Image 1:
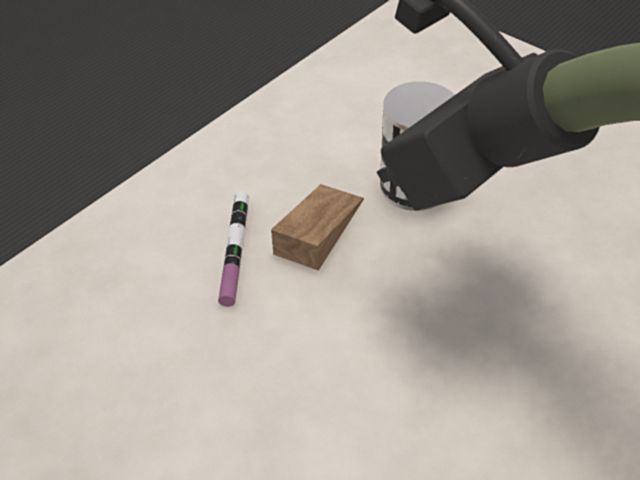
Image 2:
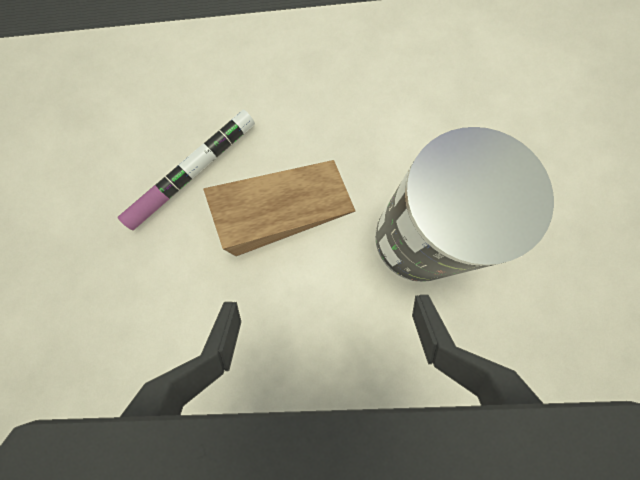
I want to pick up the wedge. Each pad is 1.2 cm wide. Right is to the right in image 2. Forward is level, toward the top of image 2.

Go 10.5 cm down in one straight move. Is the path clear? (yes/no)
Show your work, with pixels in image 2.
Path of the gripper's tip: (326, 308) to (326, 307)
Height above the table: 13.1 cm to 2.6 cm
Nothing is in the way.
Answer: yes
